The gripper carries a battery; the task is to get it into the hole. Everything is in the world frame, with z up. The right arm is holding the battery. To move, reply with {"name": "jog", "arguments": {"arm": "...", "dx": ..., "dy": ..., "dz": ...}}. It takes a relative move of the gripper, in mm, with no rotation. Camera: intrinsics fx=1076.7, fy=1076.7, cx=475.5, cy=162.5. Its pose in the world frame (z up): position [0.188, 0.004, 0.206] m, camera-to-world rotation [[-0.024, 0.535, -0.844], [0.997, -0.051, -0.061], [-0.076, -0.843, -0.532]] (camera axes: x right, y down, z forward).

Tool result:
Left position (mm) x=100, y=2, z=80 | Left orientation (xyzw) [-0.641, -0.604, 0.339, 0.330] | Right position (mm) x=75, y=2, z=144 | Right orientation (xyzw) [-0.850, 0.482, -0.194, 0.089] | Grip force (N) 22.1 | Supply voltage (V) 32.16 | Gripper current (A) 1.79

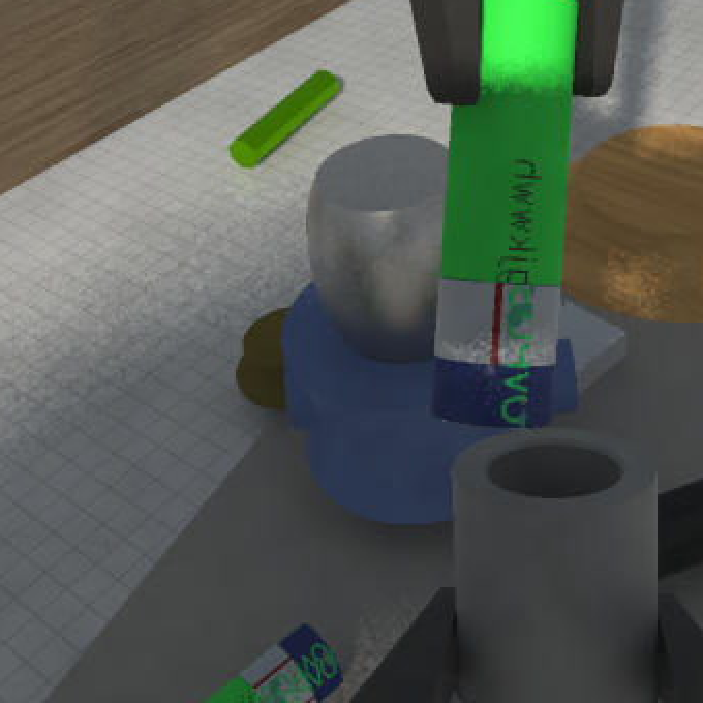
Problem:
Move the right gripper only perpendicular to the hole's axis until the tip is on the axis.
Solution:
{"name": "jog", "arguments": {"arm": "right", "dx": -5, "dy": 7, "dz": -2}}

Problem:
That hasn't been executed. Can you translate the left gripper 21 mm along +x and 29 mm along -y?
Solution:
{"name": "jog", "arguments": {"arm": "left", "dx": 21, "dy": -29, "dz": 0}}
